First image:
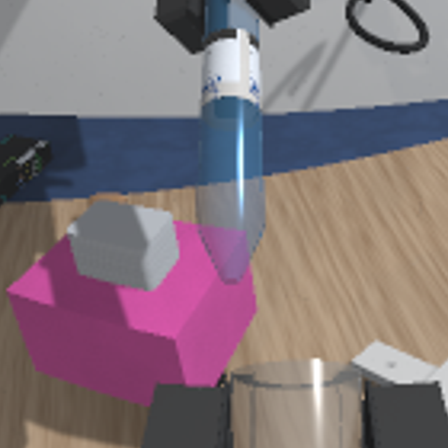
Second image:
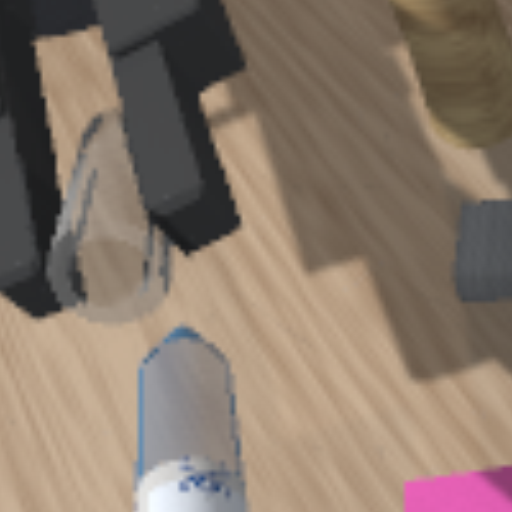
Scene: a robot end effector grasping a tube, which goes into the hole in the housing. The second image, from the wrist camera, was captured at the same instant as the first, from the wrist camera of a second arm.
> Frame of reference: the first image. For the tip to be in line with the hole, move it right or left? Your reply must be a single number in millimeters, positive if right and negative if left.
11.6
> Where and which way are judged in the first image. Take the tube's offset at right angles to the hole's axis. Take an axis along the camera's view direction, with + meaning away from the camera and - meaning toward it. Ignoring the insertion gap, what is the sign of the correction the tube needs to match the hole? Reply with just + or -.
-
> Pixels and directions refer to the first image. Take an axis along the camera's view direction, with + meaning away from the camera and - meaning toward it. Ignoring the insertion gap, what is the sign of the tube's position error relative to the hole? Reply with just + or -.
+
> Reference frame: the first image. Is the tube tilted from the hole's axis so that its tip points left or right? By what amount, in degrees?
2° right
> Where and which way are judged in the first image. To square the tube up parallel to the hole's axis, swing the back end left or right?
Right
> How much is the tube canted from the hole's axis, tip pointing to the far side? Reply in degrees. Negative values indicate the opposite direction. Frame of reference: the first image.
-1
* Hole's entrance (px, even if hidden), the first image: [295, 375]
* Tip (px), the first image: [230, 282]
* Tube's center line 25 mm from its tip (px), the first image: [230, 177]
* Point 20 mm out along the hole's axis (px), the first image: [293, 276]
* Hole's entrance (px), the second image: [108, 273]
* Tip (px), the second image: [183, 334]
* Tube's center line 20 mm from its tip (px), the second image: [186, 404]
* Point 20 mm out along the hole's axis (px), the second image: [99, 330]
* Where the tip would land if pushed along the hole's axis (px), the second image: [185, 272]
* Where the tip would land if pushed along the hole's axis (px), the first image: [227, 383]
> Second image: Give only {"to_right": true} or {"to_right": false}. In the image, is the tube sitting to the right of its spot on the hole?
{"to_right": true}
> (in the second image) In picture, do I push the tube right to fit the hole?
No
